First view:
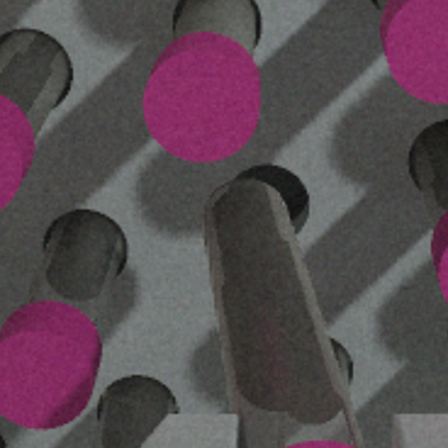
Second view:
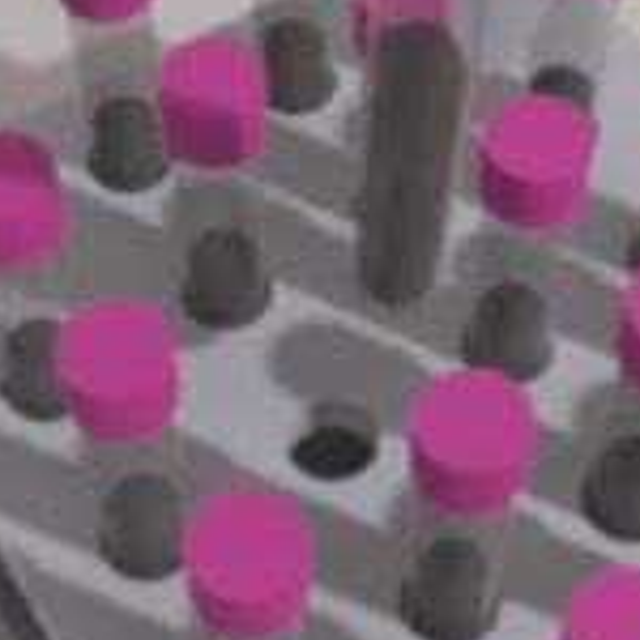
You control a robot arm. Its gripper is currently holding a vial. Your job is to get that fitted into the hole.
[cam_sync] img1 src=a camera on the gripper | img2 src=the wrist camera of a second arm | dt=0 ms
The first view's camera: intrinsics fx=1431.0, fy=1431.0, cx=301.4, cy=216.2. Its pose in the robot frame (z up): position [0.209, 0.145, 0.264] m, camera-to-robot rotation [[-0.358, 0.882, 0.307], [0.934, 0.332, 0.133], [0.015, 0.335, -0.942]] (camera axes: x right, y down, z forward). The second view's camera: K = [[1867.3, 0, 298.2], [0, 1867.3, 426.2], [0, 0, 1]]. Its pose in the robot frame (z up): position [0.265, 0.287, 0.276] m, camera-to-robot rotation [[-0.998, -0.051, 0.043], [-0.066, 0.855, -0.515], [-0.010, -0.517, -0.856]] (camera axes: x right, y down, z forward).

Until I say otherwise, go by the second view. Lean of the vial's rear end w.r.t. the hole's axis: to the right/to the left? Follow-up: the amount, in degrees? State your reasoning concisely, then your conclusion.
Tip at (395, 279)
30 mm back along its center line: (413, 129)
If it were straight, that would be at (405, 105)
The difference has a component of 8.6 px to the right
At about 9.96 px/mm, that's 8.6 / 9.96 = 0.9 mm
Its rear end leans asin(0.9 / 30) = 2° that way, so its tip points to the left
Answer: 2° right
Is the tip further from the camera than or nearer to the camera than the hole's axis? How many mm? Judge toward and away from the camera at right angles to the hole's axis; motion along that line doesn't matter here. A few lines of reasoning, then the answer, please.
The second view: tip at (395, 279), hole at (332, 439)
The first view: tip at (244, 217), hole at (266, 205)
Let g be the gap along the axis, d the offset away from the second view's camera, and s the offset to the right in the second view
s ≈ 6.9 mm
In the second view it looks 18.4 mm out along the axis: 0.51 g + 0.86 d - 0.02 s = 18.4
In the first view it looks -2.7 mm across the axis (right is positive): -0.95 d + 0.31 s = -2.7
Solving: g = 27.8 mm, d = 5.1 mm
Answer: 5.1 mm further
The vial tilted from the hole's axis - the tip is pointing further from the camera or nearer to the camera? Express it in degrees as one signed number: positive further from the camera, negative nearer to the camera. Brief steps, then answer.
Tip at (395, 279)
30 mm back along its center line: (413, 129)
If it were straight, that would be at (405, 105)
The difference has a component of 22.8 px nearer to the camera
At about 7.66 px/mm, that's 22.8 / 7.66 = 3.0 mm
Its rear end leans asin(3.0 / 30) = 6° that way, so its tip points further from the camera
Answer: 6
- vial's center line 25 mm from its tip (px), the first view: (263, 298)
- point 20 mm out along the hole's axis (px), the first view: (265, 256)
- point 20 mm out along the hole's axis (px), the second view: (333, 352)
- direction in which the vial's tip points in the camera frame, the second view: [-0.01, 0.43, 0.90]
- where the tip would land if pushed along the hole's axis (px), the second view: (388, 407)
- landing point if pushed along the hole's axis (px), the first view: (248, 149)
